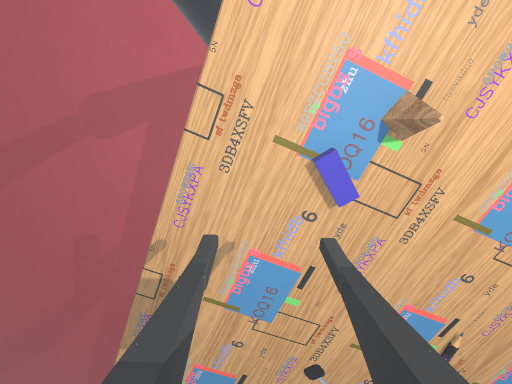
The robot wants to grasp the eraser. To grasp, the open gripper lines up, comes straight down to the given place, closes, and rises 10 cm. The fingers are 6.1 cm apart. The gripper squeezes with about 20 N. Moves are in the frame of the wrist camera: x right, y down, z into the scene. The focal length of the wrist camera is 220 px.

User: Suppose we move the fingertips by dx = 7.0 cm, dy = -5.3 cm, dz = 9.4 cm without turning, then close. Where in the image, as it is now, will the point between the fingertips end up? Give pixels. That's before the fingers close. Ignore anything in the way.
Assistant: (331, 169)

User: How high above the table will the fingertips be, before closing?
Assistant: 0.7 cm

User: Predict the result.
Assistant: It's held firmly, and lifts cleanly.

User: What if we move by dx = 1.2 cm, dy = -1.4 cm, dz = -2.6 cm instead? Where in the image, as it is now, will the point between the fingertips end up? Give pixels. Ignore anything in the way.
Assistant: (296, 225)

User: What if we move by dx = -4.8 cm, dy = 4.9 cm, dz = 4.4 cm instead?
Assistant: (205, 290)

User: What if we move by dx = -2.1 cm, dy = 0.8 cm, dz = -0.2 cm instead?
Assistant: (234, 255)

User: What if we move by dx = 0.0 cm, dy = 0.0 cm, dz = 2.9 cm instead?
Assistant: (266, 232)
